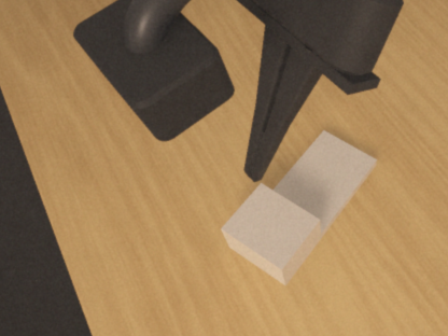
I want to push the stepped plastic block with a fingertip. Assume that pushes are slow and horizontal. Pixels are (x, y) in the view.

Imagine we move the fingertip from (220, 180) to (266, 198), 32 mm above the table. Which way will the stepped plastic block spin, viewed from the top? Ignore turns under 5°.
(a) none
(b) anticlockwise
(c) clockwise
a
